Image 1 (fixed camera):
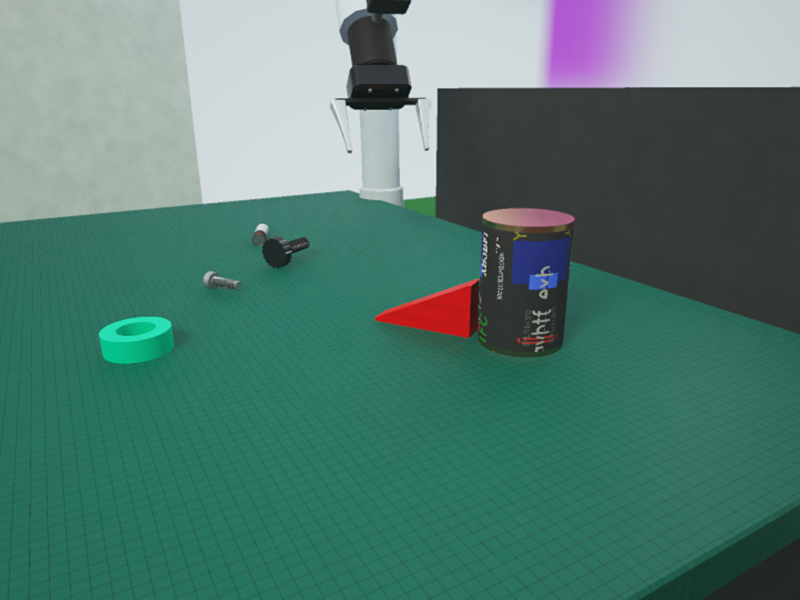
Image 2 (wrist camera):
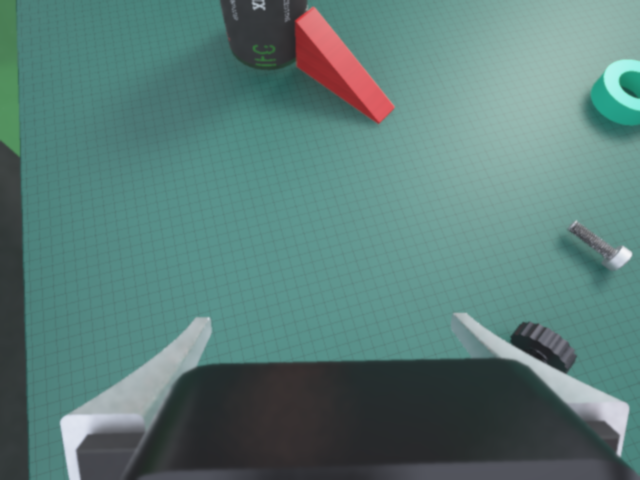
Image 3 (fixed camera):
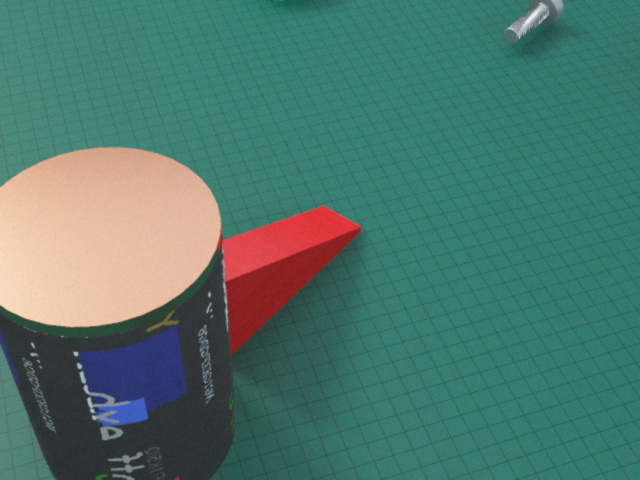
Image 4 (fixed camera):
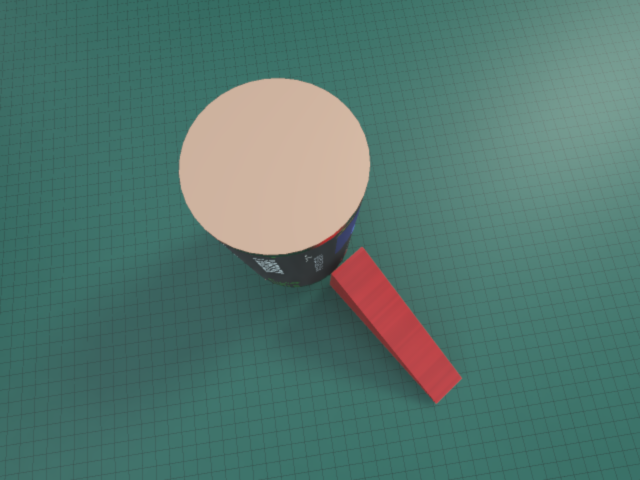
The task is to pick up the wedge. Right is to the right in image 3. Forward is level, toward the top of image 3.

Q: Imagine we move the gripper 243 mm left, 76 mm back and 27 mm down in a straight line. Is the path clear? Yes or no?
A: Yes
